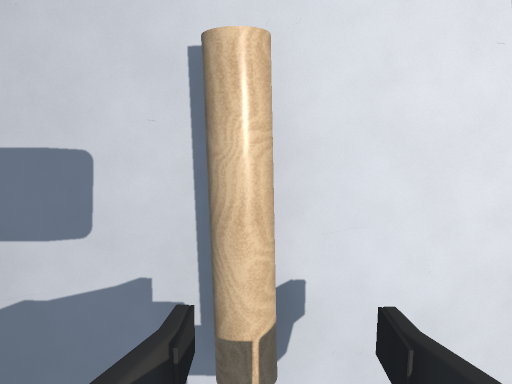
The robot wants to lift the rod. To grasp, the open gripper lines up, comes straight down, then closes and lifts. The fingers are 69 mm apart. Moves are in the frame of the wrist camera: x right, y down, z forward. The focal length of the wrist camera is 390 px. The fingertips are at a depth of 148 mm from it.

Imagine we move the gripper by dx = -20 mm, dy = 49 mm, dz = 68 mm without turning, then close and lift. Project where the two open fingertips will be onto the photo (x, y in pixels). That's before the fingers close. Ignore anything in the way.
(177, 373) and (302, 375)

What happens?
It's held firmly, and lifts cleanly.
